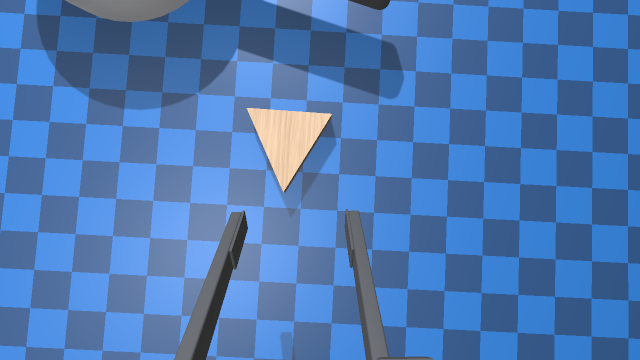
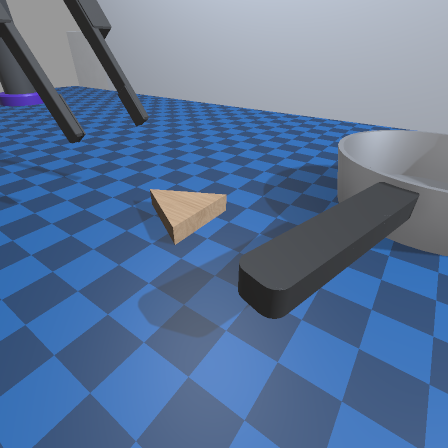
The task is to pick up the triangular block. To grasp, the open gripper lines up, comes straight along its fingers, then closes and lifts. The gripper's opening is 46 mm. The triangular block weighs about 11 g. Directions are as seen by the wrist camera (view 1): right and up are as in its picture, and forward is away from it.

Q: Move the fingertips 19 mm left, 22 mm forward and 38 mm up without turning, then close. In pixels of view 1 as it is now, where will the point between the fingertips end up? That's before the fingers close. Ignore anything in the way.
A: (263, 142)

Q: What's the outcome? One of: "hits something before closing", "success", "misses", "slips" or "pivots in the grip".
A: misses

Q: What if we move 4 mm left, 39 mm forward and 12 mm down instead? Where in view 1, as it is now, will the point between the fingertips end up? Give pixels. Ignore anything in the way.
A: (294, 229)

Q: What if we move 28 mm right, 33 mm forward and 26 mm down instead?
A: (348, 255)

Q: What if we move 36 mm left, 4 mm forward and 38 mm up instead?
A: (220, 138)

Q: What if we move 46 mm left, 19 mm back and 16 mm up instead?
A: (177, 185)
